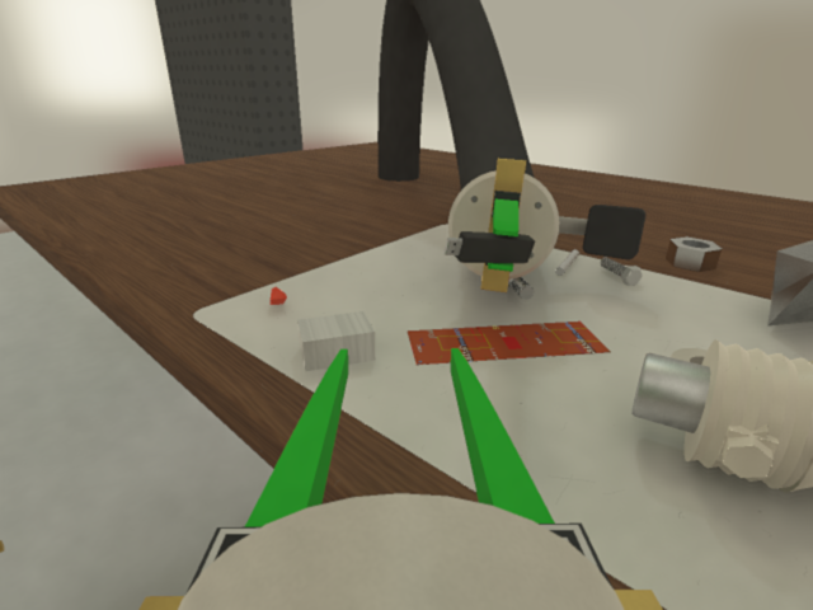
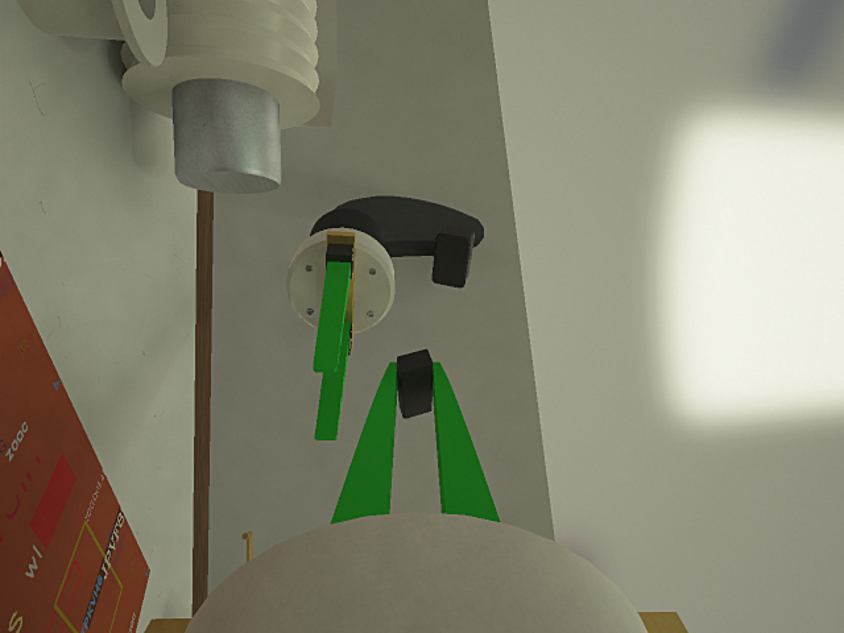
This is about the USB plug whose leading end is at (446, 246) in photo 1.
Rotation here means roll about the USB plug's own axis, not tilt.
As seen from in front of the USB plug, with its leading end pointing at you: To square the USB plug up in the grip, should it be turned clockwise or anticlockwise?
Anticlockwise

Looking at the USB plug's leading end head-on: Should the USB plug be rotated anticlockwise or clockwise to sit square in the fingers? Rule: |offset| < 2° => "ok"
Anticlockwise
